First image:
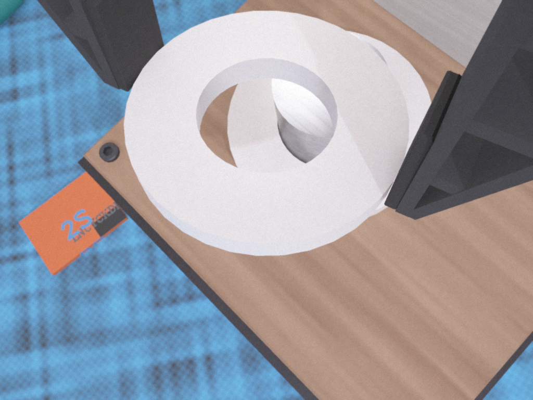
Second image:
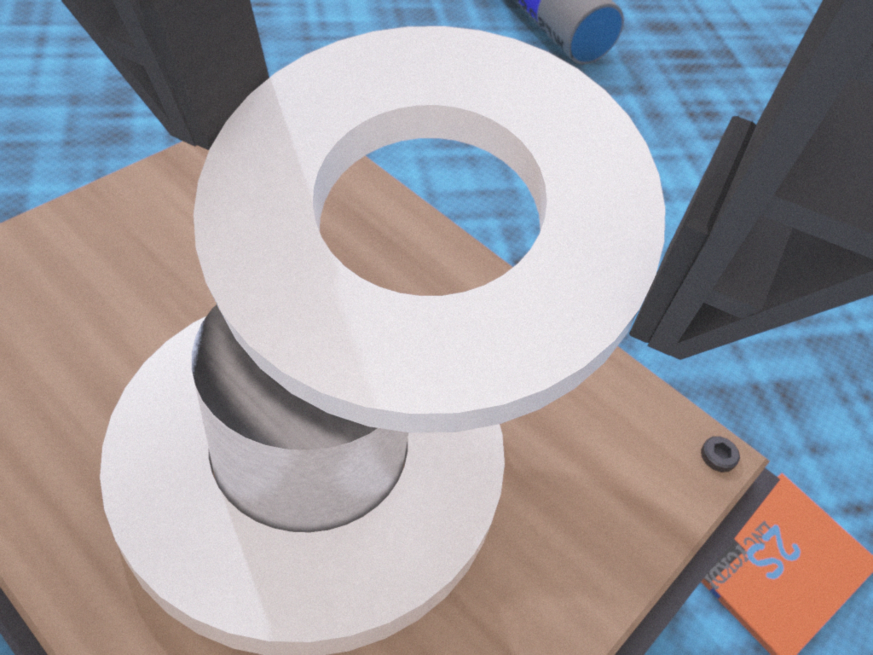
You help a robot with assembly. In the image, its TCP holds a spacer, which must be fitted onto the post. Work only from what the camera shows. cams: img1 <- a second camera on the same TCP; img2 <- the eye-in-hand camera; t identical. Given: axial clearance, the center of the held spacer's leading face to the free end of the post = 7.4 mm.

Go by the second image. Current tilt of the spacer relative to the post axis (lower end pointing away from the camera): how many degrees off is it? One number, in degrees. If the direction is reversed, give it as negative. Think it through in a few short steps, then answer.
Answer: If it were straight, the spacer would be seen about 47° from end-on
It's seen about 34° from end-on
Its back end leans 47 - 34 = 13° towards the camera, so its lower end points away from the camera
So: 13

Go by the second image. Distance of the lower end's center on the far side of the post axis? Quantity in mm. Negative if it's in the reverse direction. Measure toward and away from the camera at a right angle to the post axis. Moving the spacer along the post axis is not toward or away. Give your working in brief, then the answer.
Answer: The second image: lower end at (430, 224), post at (307, 351)
The first image: lower end at (266, 130), post at (330, 82)
Let g be the gap along the axis, d the offset away from the second image's camera, and s the offset to the right in the second image
s ≈ 12.1 mm
In the second image it looks 13.6 mm out along the axis: 0.6 g + 0.79 d - 0.1 s = 13.6
In the first image it looks -8.7 mm out along the axis: 0.48 g - 0.88 d - 0.07 s = -8.7
Solving: g = 7.5 mm, d = 13.0 mm
So: 13.0

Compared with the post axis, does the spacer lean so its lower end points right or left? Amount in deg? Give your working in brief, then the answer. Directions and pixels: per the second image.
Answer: Lower end at (430, 224)
10 mm back along its center line: (429, 166)
If it were straight, that would be at (440, 151)
The difference has a component of 10.4 px left
At about 10.04 px/mm, that's 10.4 / 10.04 = 1.0 mm
Its back end leans asin(1.0 / 10) = 6° that way, so its lower end points right
So: right, 6°

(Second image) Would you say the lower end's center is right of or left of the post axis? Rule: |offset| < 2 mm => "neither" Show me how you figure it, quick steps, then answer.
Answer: Lower end at (430, 224), post at (307, 351)
Gap along the axis ≈ 7.4 mm
Pushed straight on, it lands at (423, 270)
Its miss has a component of 109.1 px right
Scale that way ≈ 9.02 px/mm
Offset = 109.1 / 9.02 = 12.1 mm
So: right

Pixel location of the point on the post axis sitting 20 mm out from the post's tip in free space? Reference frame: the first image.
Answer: (333, 21)

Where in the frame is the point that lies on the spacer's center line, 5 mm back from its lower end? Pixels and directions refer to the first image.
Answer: (266, 113)

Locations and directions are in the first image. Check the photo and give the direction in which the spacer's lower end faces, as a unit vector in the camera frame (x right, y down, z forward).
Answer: [-0.01, 0.45, 0.89]

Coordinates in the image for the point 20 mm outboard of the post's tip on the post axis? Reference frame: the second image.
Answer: (304, 211)

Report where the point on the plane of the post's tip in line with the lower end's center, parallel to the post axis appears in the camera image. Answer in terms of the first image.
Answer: (270, 145)

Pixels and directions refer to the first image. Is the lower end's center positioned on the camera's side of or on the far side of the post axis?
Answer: camera's side

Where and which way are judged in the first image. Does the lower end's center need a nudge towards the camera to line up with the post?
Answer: no
